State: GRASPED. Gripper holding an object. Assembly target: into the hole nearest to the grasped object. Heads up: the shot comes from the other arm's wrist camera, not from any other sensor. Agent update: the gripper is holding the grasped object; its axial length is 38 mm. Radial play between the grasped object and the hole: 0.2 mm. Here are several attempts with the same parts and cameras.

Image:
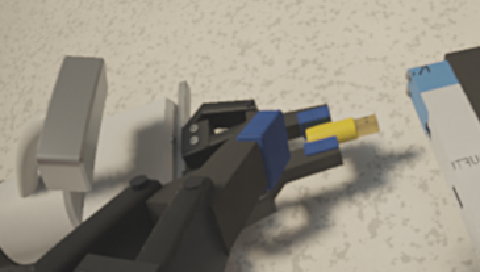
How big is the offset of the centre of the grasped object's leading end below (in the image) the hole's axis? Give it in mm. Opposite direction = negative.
-10.9
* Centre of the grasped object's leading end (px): (377, 121)

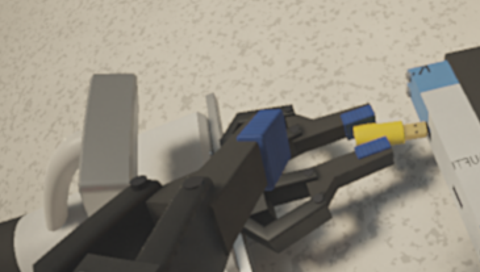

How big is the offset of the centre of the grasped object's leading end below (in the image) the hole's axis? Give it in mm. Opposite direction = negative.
-0.8
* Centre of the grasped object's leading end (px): (425, 129)

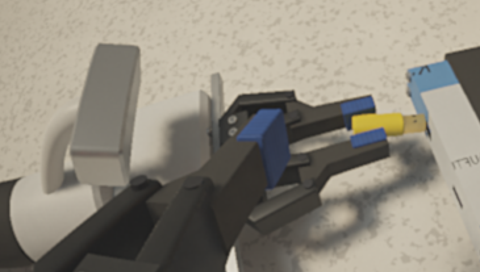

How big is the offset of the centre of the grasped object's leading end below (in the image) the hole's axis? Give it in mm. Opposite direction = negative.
-4.6
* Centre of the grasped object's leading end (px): (424, 121)

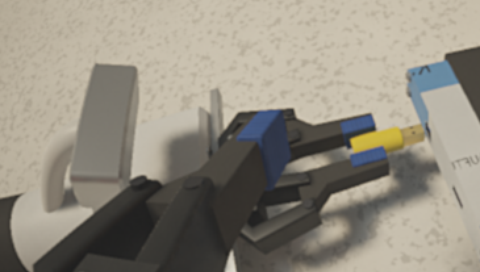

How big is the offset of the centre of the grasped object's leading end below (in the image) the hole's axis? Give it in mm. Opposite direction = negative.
0.0
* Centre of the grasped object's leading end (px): (422, 131)
